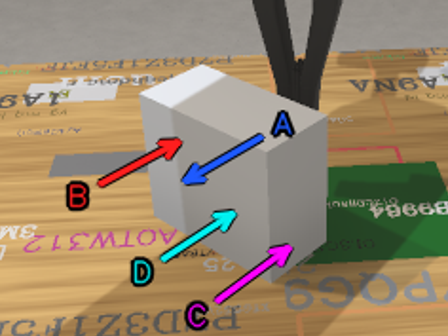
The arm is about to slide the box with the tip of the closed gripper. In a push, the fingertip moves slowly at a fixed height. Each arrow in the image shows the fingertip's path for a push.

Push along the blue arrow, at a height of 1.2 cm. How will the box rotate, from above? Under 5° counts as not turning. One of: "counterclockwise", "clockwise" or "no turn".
counterclockwise
